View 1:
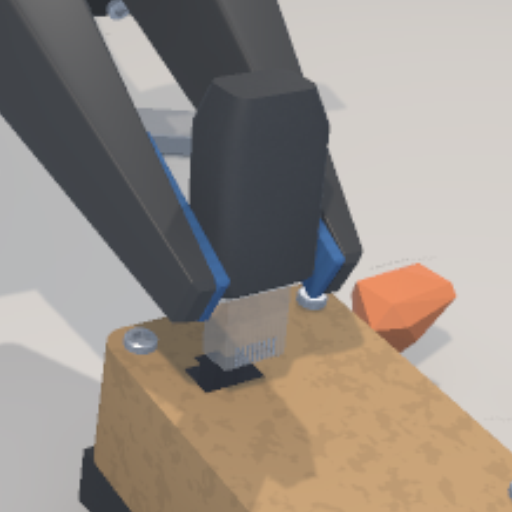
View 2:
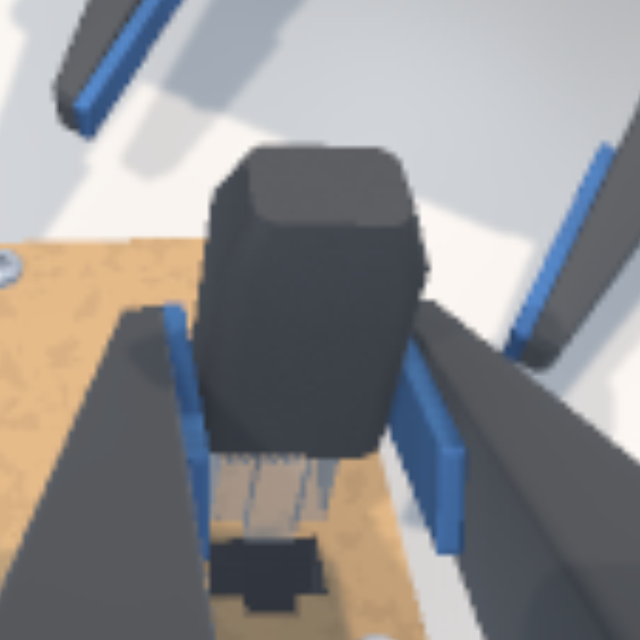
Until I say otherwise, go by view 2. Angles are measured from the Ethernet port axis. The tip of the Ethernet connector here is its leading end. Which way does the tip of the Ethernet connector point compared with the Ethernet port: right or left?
Left

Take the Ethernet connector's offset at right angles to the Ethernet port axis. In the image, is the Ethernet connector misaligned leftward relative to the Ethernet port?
Yes

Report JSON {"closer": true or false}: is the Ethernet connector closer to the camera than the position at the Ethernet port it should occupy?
{"closer": false}

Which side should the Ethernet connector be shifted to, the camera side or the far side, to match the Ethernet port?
The camera side, 4 mm.

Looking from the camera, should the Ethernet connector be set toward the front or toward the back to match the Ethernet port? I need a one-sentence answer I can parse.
It should be set toward the front.

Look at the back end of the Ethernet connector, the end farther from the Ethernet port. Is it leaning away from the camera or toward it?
Toward it

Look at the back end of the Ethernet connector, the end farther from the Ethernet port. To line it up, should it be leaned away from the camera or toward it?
Away
